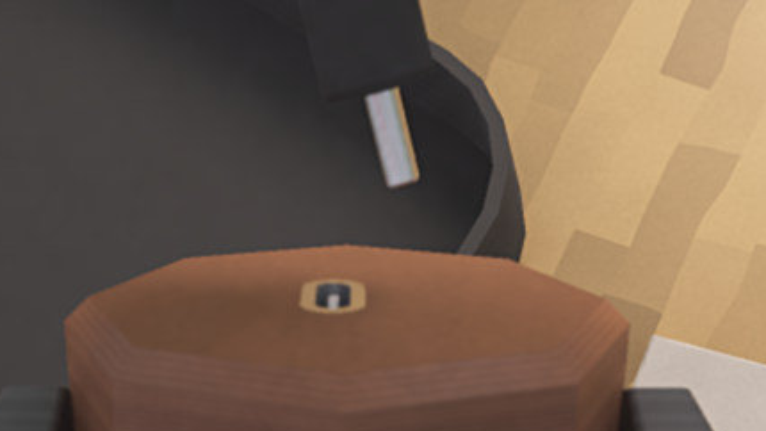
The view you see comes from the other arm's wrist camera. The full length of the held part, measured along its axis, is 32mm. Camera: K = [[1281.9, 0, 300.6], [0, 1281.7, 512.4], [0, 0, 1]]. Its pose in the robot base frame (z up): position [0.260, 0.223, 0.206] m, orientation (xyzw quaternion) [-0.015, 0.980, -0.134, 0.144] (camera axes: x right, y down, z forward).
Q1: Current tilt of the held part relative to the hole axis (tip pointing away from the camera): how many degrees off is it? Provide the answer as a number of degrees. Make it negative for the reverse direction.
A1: -3
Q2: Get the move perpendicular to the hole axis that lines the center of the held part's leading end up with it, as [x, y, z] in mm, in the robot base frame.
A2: [5.4, -0.7, 0.2]
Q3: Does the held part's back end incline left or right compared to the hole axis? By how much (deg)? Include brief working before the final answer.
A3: Tip at (402, 180)
10 mm back along its center line: (369, 45)
If it were straight, that would be at (405, 40)
The difference has a component of 36.4 px left
At about 13.64 px/mm, that's 36.4 / 13.64 = 2.7 mm
Its back end leans asin(2.7 / 10) = 16° that way, so its tip points right
=> Left, 16°
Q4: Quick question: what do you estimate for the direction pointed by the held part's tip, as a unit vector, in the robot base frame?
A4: [-0.15, 0.77, -0.62]
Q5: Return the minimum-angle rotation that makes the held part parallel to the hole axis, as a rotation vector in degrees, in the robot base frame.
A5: [1, -10, -12]
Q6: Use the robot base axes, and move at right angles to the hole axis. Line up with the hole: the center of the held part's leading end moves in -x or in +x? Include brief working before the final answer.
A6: Move right ≈ -5.3 mm, along [-0.97, -0.04, -0.24]
Move away from the camera ≈ 1.5 mm, along [0.21, -0.62, -0.76]
x: -5.3 × -0.97 + 1.5 × 0.21 = 5.5 mm
=> +x
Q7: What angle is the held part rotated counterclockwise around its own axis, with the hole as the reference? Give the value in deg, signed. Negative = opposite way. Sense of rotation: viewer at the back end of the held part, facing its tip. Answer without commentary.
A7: 0
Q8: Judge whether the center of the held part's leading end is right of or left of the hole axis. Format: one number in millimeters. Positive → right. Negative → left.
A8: 5.3
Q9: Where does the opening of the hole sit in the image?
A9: (333, 296)
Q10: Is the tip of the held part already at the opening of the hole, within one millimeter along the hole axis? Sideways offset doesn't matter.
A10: No
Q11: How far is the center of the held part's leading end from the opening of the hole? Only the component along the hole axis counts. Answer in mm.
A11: 9.4 mm
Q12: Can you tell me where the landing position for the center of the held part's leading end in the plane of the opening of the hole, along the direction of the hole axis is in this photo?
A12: (399, 300)
